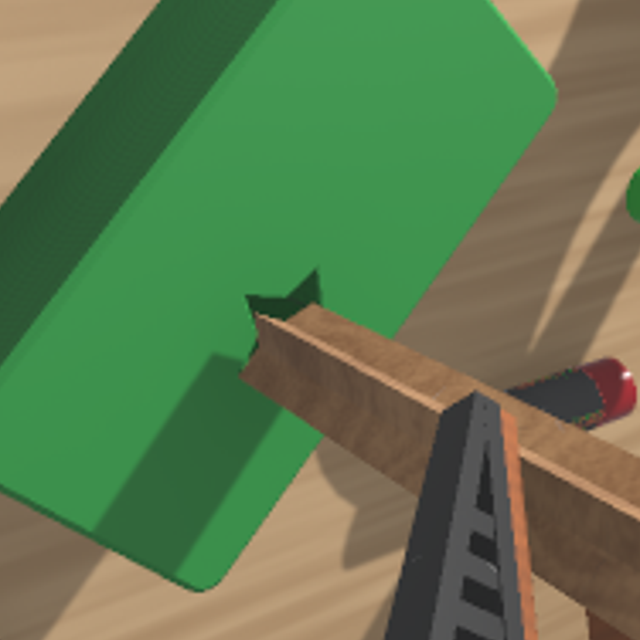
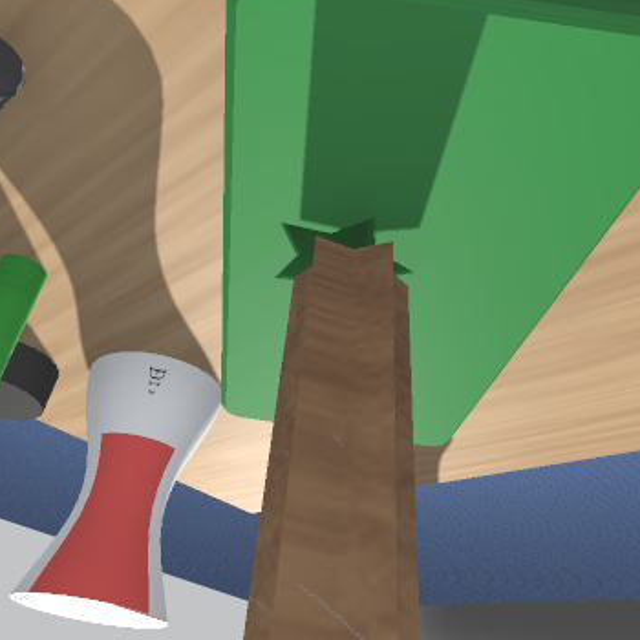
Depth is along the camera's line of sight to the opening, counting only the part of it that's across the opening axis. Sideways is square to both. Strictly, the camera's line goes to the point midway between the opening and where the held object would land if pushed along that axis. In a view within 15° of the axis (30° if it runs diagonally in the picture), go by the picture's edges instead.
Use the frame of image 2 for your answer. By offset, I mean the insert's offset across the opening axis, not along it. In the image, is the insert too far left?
No
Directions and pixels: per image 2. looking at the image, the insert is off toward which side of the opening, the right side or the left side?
the right side
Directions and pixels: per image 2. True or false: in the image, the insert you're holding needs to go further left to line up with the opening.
True
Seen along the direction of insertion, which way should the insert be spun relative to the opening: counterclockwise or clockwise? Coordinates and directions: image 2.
It should be spun counterclockwise.
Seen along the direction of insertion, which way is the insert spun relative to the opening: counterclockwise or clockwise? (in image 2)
It's spun clockwise.
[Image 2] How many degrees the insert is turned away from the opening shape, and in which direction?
11° clockwise
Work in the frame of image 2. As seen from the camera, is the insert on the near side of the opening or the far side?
near
